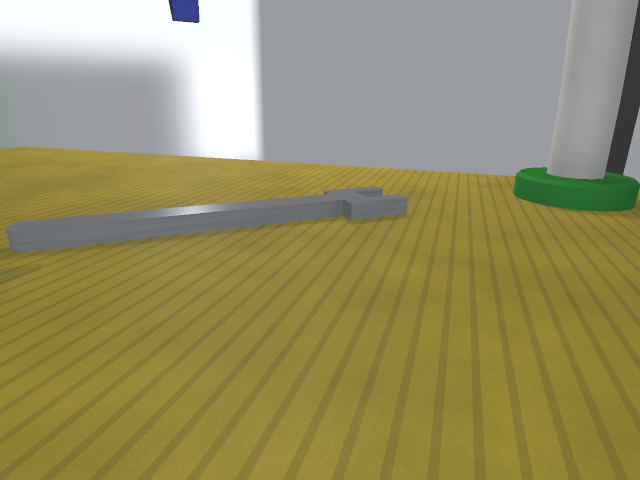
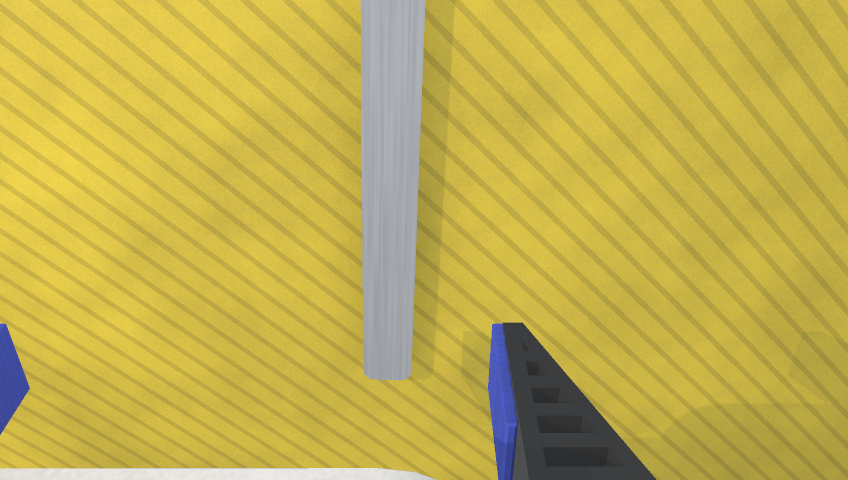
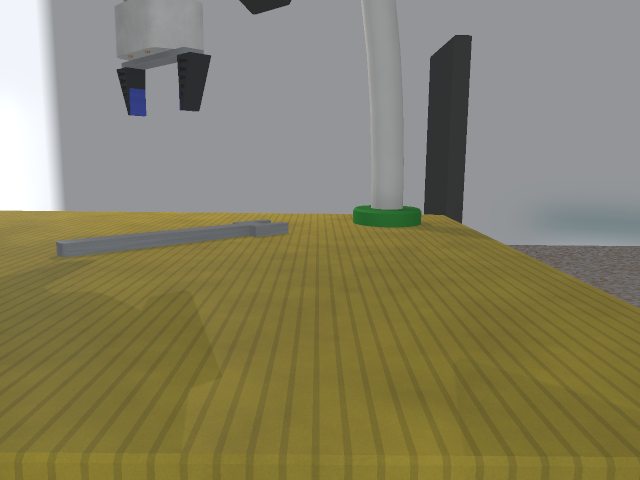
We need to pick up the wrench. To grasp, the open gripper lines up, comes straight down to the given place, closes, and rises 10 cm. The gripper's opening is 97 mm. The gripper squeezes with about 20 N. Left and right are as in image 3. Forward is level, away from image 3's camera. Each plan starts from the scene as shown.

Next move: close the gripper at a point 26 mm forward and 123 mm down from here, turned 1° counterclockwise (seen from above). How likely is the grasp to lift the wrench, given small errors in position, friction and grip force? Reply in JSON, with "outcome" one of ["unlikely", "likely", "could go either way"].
{"outcome": "unlikely"}

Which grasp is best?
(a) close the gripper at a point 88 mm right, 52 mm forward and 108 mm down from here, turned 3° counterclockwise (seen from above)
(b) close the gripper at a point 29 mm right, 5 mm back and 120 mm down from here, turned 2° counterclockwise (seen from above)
(b)

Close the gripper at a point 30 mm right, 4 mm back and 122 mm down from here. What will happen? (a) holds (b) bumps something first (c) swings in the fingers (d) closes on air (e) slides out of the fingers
a

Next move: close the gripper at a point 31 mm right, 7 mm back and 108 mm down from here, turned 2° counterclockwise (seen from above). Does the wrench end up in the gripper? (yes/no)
no

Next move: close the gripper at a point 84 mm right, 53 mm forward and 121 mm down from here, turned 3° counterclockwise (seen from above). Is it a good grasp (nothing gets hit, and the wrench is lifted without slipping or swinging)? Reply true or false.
false

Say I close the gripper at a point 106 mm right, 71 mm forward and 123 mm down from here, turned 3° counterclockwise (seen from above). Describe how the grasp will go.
It swings in the fingers, since they grip too far from its center of mass.

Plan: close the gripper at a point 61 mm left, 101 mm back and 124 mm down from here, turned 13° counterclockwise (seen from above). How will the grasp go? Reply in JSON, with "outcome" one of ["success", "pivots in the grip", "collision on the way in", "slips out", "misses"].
{"outcome": "pivots in the grip"}
